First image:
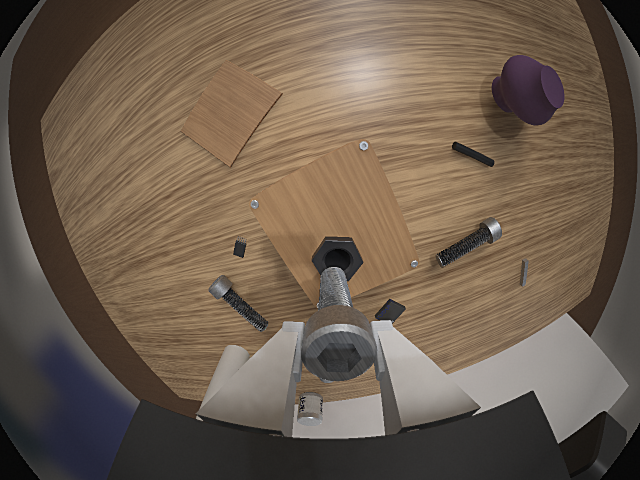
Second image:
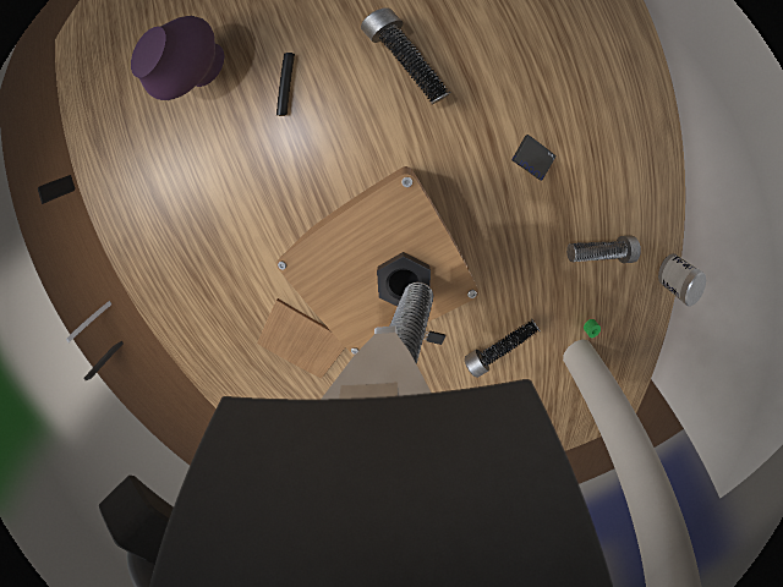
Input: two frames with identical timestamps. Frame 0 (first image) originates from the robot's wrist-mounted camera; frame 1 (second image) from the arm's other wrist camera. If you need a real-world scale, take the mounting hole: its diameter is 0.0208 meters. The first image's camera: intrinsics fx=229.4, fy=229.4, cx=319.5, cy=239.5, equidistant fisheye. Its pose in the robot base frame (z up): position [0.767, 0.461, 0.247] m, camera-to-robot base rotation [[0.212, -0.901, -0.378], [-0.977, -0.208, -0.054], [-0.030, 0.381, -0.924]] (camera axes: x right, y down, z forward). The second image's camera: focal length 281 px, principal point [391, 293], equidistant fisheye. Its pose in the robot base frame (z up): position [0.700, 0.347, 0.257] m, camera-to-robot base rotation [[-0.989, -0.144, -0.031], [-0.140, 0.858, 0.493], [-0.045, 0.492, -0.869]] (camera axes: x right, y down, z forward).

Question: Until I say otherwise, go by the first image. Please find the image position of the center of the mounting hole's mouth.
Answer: [337, 262]

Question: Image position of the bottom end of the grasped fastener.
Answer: [333, 278]

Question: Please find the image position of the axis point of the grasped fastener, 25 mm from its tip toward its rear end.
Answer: [334, 291]

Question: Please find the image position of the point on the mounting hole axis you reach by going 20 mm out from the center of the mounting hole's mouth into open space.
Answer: [338, 275]

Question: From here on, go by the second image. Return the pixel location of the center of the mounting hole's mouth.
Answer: [403, 284]

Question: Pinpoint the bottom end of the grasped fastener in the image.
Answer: [419, 294]

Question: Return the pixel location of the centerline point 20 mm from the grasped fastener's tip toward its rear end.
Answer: [413, 311]

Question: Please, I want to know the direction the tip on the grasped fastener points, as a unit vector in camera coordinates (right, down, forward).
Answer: [0.25, -0.49, 0.84]

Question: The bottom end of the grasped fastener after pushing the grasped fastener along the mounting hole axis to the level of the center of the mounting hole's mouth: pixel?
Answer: [418, 288]

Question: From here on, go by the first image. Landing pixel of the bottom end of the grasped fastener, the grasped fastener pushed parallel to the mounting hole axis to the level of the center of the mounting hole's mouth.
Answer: [332, 272]

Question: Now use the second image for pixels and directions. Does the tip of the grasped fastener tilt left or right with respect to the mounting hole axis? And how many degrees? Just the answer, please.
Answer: Right, 12 degrees

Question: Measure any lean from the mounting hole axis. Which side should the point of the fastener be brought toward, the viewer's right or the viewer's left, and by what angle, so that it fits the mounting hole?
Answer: The viewer's left, 12°

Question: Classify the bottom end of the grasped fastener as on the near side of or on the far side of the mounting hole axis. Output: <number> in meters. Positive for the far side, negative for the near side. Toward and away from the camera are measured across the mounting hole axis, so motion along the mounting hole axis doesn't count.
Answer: 0.0034
